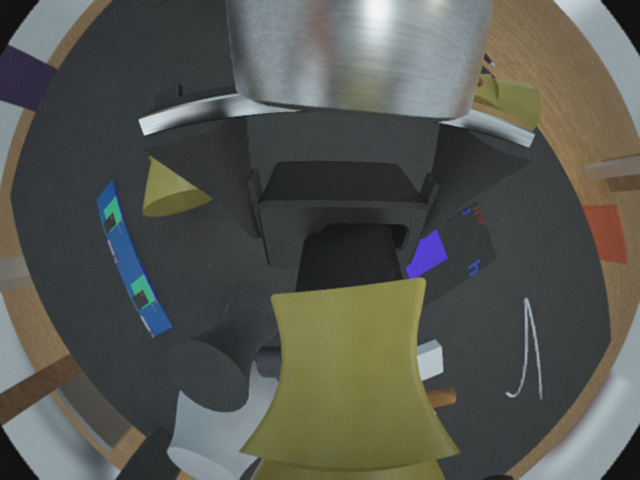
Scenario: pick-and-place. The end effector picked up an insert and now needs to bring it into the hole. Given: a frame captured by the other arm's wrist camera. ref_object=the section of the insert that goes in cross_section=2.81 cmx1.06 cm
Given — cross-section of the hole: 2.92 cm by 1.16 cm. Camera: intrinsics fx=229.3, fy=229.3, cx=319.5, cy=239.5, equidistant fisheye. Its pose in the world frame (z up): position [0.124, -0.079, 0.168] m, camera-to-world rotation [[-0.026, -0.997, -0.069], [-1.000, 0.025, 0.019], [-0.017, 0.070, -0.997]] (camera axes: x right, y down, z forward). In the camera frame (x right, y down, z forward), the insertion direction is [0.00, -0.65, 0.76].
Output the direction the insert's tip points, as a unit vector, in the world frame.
[0.58, -0.06, -0.81]

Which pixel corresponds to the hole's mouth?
[365, 239]

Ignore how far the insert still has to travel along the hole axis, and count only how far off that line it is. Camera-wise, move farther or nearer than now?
Farther

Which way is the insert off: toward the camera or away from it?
Toward the camera, 2.8 mm.

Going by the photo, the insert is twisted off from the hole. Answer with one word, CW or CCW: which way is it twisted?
CCW

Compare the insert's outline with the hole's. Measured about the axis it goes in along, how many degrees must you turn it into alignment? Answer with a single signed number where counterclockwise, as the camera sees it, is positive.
-14 degrees

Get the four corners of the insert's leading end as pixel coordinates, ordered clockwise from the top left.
[303, 234], [387, 222], [389, 246], [311, 257]

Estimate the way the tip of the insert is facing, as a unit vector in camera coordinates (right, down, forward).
[0.06, -0.64, 0.77]

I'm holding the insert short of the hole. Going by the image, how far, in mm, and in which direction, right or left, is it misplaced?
5.8 mm, left

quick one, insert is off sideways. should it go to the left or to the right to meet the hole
to the right

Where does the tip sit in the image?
[347, 240]

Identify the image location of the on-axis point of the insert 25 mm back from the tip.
[349, 305]

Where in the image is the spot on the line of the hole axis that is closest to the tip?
[366, 243]

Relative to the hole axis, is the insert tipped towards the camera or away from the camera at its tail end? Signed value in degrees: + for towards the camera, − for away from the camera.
2

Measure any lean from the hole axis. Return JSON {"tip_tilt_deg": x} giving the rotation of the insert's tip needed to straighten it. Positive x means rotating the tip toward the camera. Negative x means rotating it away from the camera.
{"tip_tilt_deg": 2}

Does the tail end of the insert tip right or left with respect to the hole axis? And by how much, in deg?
3 degrees left

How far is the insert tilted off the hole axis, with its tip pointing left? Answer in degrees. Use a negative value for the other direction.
-3

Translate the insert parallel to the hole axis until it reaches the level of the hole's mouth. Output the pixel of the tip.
[346, 236]

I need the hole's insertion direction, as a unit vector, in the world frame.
[0.60, 0.00, -0.80]
